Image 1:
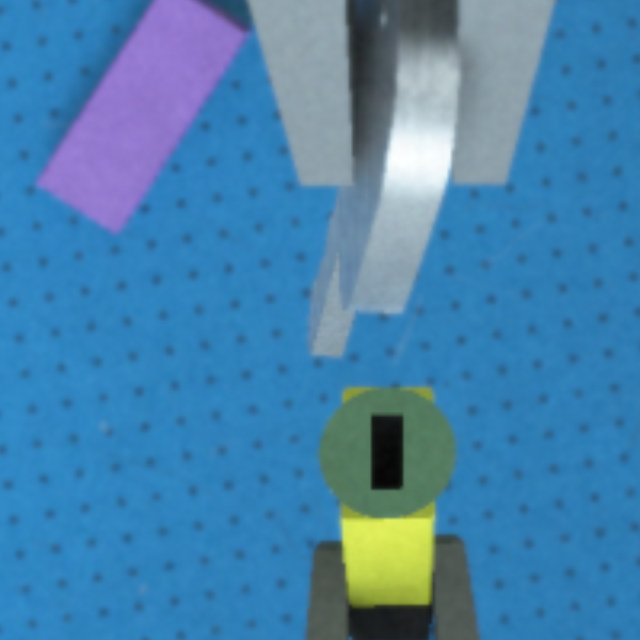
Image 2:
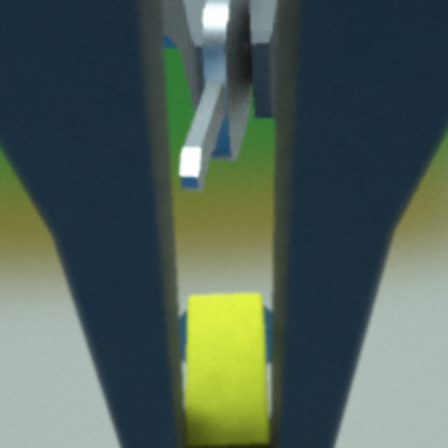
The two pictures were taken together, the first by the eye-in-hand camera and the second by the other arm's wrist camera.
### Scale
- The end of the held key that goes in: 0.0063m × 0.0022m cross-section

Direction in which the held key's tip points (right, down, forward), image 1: [-0.19, 0.60, 0.78]
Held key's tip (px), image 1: [322, 334]
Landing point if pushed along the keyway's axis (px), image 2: [185, 321]
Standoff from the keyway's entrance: 2.9 cm
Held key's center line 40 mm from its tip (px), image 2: [234, 49]
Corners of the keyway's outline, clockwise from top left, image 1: [371, 415], [403, 414], [403, 488], [371, 489]
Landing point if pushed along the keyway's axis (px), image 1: [335, 481]
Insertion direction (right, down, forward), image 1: [-0.03, 0.59, 0.80]
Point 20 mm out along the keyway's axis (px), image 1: [385, 355]
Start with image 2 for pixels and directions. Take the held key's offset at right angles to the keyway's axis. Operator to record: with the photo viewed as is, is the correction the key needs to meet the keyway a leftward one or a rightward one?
Rightward
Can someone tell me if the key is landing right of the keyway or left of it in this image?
It's landing left of it.
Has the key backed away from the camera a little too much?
No
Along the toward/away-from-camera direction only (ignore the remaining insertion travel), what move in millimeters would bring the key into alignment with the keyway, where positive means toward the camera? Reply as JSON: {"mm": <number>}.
{"mm": -2}
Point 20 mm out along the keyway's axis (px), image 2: [226, 238]
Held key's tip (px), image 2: [189, 181]
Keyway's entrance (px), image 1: [387, 451]
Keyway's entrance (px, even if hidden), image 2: [227, 338]
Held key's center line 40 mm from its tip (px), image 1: [406, 22]
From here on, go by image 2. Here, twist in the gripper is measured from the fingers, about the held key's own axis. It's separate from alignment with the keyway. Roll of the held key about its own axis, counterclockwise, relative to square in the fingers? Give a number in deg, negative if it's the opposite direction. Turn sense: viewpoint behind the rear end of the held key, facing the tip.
0.1
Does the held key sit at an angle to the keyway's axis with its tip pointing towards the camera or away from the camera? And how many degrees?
Towards, 0.3°
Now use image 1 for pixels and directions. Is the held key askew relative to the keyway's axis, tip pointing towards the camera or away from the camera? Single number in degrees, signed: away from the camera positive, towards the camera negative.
-0.3
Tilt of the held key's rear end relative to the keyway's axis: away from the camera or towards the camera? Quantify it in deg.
Away, 0.3°
